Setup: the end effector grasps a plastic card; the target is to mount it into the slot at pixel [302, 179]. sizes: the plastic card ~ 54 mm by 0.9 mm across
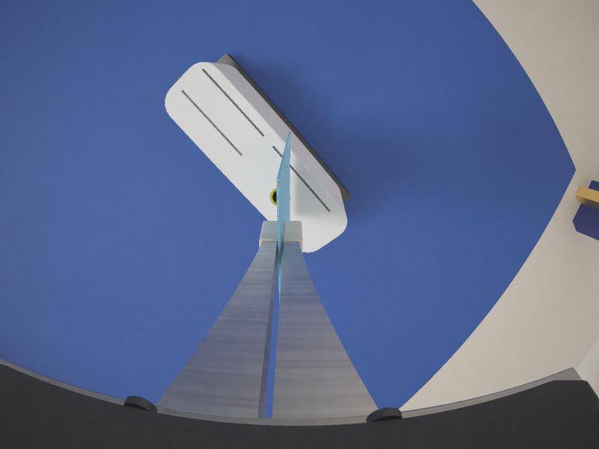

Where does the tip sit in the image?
[289, 177]
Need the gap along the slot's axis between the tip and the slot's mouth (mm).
5 mm
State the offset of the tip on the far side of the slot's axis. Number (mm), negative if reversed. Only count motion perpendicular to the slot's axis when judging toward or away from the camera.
-2
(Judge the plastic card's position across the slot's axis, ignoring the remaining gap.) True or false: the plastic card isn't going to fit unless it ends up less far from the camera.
False
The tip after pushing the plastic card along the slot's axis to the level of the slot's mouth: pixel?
[289, 174]
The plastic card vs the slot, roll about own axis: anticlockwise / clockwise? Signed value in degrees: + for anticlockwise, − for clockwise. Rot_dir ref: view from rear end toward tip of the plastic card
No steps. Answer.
-41
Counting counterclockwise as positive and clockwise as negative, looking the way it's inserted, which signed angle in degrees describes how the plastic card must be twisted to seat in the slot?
41°
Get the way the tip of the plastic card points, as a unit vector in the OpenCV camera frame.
[0.01, -0.45, 0.89]
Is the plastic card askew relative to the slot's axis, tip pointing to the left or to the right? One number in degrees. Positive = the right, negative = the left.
-1
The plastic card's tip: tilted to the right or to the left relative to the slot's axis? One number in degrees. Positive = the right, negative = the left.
-1
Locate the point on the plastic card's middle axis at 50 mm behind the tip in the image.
[284, 212]
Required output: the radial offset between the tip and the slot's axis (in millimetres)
8 mm
